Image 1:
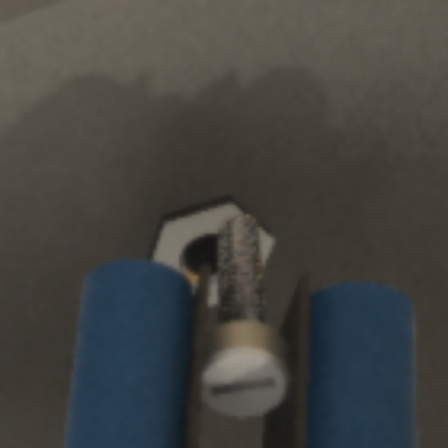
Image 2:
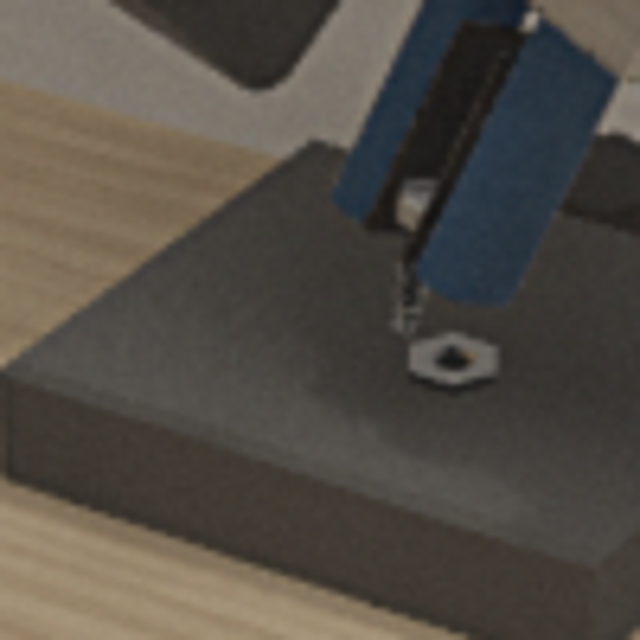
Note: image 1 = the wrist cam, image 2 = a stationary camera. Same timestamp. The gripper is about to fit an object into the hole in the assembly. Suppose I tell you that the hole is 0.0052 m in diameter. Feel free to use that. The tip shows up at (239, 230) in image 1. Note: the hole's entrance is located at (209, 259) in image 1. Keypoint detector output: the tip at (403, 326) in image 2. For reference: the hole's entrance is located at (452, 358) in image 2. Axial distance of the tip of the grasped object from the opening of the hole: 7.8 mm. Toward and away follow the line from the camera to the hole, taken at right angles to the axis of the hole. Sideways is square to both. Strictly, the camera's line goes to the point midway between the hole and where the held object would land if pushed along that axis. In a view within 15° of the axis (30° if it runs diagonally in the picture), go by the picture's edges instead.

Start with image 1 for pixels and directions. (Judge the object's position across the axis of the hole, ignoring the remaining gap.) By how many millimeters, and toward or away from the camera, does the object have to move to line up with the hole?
8 mm away from the camera.

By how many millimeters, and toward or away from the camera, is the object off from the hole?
8 mm toward the camera.

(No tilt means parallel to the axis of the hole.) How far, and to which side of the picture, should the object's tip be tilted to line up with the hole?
11° to the left

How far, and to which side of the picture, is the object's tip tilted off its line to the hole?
11° to the right

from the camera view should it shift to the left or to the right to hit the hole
to the left

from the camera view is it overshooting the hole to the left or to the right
to the right
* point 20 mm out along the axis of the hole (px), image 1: (249, 384)
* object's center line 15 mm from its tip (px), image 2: (421, 235)
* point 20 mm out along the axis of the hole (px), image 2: (454, 227)
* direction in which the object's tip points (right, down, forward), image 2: [-0.22, 0.69, 0.69]
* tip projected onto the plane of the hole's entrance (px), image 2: (403, 378)
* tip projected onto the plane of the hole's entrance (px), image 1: (223, 186)

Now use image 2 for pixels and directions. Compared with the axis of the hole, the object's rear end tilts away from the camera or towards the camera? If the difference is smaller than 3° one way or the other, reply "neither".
towards

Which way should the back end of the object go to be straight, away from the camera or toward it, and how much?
Away from the camera, 7 degrees.
